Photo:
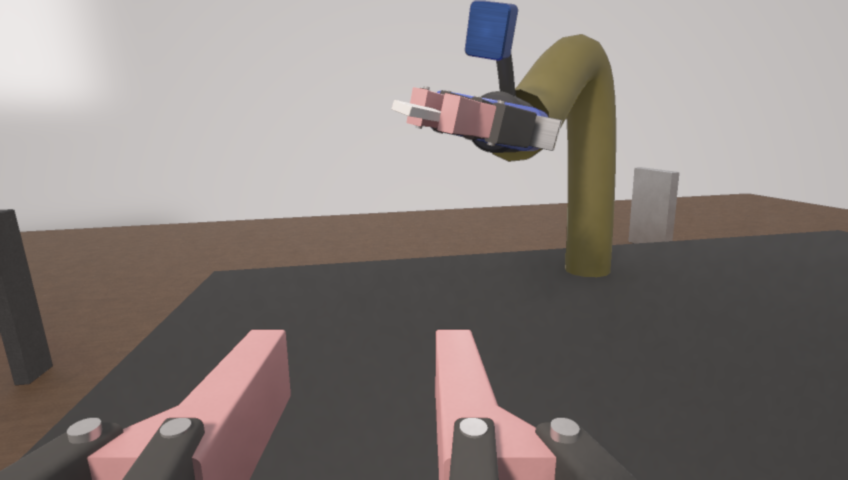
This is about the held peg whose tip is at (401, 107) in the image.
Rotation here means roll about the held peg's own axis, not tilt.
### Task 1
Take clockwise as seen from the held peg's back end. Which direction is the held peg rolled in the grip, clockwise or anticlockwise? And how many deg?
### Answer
8° anticlockwise
